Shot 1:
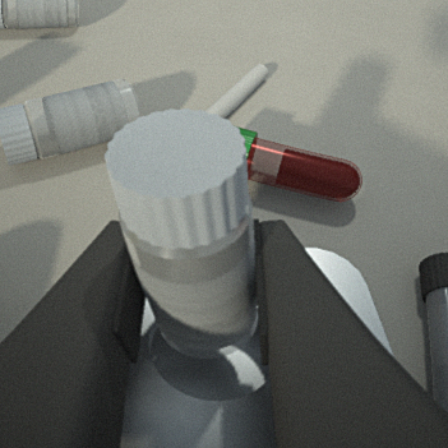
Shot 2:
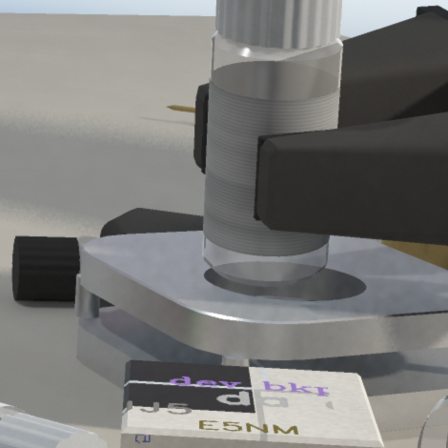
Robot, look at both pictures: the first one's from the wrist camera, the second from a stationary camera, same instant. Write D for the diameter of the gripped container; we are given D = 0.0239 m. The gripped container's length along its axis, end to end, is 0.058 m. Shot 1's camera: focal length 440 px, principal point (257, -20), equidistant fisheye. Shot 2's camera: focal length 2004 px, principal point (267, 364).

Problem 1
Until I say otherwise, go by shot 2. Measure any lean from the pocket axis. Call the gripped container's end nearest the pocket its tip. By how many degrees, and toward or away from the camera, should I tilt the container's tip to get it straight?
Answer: 9 degrees, toward the camera.

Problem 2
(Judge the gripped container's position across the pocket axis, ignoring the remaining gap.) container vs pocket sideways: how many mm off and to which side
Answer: 4 mm, left

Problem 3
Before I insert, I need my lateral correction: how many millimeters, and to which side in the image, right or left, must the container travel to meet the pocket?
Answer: 4 mm, right

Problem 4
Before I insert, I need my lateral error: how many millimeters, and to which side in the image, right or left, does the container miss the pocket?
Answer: 4 mm, left

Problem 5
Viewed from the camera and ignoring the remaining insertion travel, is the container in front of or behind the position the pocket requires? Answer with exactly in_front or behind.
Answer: in_front

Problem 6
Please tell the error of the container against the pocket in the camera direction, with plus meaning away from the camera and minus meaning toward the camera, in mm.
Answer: -4 mm

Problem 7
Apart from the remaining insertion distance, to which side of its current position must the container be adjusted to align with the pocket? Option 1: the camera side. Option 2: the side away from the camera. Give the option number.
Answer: 2
